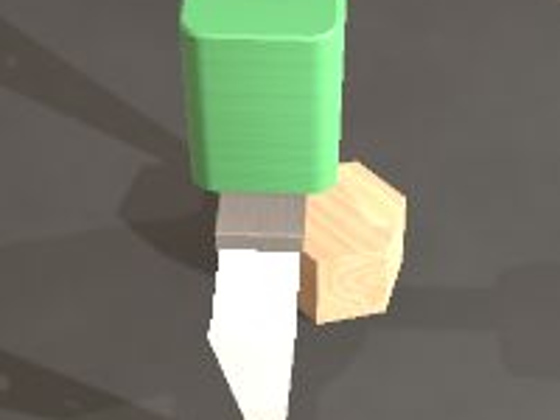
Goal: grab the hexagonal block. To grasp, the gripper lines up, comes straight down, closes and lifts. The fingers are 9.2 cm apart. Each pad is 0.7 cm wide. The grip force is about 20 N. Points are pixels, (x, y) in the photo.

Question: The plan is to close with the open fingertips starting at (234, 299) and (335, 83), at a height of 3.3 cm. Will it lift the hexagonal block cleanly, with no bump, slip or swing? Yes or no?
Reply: No
